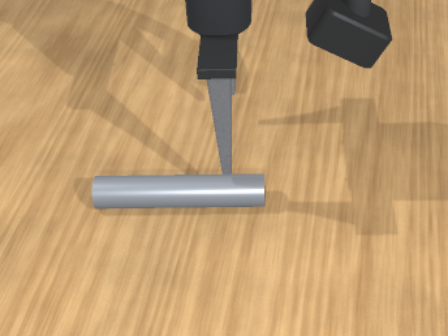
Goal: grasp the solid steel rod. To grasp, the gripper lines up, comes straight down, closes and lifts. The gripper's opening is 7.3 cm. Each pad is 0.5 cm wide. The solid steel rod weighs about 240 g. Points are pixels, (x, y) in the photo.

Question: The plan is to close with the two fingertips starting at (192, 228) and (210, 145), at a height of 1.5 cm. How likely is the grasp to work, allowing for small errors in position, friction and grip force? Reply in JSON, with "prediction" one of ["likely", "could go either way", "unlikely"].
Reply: {"prediction": "could go either way"}
